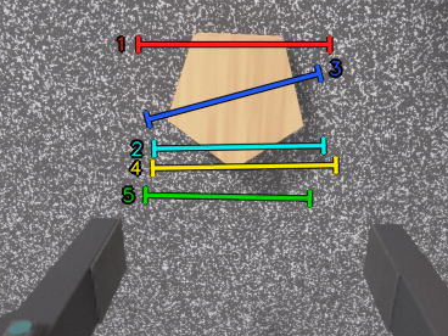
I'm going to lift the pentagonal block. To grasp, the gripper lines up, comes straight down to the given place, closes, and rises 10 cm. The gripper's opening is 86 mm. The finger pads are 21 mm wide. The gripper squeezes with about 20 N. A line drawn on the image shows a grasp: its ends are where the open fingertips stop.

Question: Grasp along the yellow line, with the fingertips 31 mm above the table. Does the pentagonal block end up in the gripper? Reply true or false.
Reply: false
